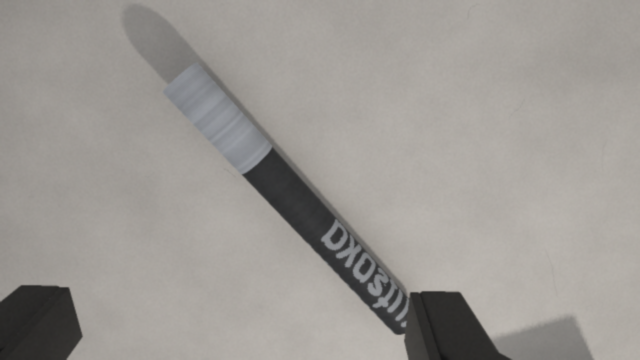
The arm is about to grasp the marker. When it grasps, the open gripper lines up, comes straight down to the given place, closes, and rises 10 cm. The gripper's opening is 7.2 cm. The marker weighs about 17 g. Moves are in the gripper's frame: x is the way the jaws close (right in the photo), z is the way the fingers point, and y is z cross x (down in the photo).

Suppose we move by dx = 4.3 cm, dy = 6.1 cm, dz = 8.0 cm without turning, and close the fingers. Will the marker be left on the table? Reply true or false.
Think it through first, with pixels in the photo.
Open fingertips: (296, 298) and (456, 301)
Their height above the table: 0.6 cm
Way in: clear.
The fingers overlap it by 1.0 cm from their tips.
Width at the pads: 2.8 cm
Once gripped, the pads press on it head-on.
Weight: about 17 g
Center of mass: (305, 213), 5.8 cm horizontally from the middle of where it's gripped
The pads can hold that.
Answer: false

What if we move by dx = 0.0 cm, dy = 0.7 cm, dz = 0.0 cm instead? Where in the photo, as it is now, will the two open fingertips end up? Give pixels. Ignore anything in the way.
(83, 334) and (403, 339)

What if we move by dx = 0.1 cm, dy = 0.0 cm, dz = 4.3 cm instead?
(156, 217) and (385, 220)

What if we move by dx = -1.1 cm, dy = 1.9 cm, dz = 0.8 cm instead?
(65, 350) and (348, 354)

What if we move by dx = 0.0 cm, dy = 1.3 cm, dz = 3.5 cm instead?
(149, 267) and (382, 270)
